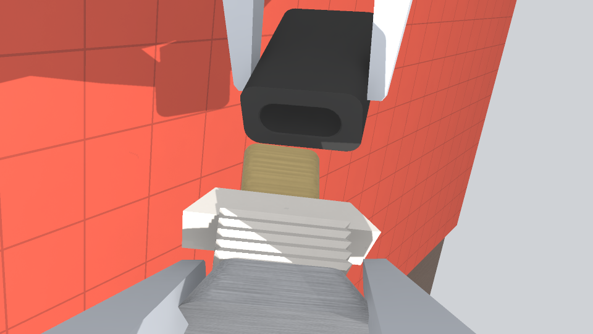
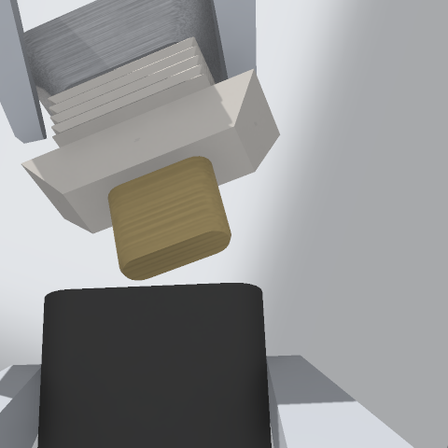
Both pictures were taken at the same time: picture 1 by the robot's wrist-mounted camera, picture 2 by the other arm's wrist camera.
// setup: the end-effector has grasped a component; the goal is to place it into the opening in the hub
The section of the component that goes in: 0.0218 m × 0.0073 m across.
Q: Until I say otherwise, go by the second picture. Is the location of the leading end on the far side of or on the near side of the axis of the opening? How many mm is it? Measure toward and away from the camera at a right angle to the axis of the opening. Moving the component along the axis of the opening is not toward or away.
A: Far side, 3.9 mm

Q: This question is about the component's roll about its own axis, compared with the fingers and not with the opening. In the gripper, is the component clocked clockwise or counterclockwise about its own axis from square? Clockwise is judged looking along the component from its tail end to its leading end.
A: Clockwise

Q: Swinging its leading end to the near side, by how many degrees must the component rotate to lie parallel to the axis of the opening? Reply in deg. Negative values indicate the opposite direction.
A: -16.1

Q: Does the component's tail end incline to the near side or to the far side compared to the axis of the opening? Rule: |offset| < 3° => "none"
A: Far side

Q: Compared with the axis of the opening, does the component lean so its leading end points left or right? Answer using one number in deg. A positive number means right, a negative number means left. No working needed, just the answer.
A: 8.9

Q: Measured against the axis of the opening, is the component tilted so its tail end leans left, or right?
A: Left

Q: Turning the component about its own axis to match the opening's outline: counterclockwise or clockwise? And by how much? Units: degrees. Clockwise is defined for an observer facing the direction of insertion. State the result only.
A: Counterclockwise, 14.6°

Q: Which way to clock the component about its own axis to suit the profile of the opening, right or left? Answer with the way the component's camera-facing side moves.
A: Right
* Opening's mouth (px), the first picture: (299, 121)
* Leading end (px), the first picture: (282, 153)
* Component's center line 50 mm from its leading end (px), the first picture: (274, 322)
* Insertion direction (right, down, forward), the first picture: [0.22, -0.63, 0.75]
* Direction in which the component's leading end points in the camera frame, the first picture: [0.02, -0.82, 0.58]
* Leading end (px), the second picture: (176, 256)
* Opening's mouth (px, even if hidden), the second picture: (158, 306)
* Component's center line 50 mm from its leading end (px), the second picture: (136, 78)
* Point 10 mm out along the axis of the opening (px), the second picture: (158, 253)
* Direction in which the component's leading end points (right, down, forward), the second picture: [0.16, 0.77, -0.62]
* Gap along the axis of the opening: 10.9 mm
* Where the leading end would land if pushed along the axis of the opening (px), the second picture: (177, 313)
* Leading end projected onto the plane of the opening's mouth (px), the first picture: (290, 131)

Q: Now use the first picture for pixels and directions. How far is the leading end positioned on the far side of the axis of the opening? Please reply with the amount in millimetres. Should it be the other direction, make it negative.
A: 4.9
